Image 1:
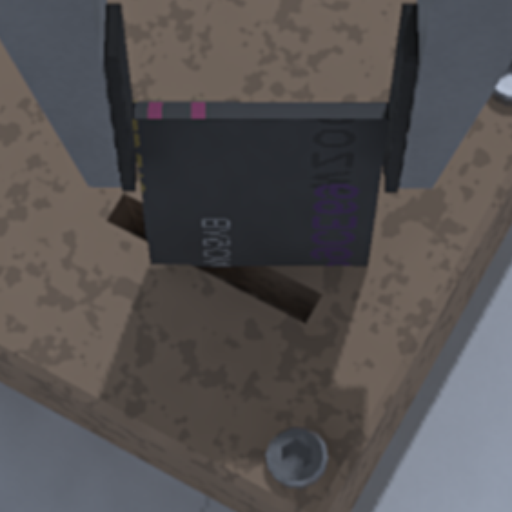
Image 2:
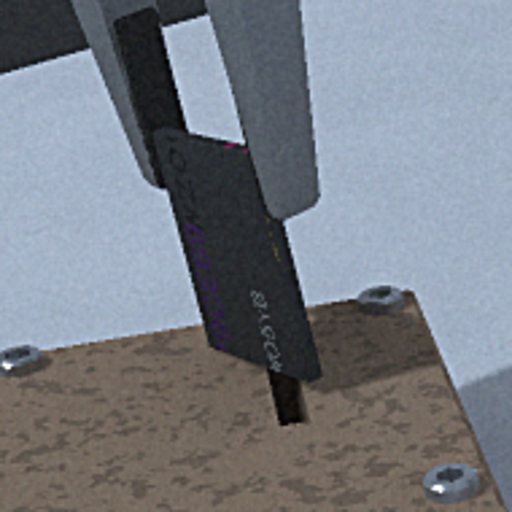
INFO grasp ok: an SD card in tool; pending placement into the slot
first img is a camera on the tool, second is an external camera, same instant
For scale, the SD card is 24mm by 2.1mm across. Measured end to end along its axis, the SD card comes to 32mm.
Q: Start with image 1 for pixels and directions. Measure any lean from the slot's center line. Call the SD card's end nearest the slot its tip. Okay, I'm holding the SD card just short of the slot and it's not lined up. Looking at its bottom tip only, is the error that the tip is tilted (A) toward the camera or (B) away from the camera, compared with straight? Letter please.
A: A
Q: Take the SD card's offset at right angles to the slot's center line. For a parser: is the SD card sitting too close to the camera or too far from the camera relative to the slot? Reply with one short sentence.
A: It is too close to the camera.
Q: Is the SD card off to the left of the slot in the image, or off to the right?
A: It's off to the right.
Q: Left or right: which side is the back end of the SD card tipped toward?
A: Right
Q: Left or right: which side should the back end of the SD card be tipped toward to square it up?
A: Left
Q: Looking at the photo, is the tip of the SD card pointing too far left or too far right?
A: It's pointing too far left.
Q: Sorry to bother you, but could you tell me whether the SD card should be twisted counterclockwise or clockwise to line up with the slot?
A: Clockwise
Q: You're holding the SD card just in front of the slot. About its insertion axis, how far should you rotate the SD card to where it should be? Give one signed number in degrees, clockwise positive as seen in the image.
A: +29°
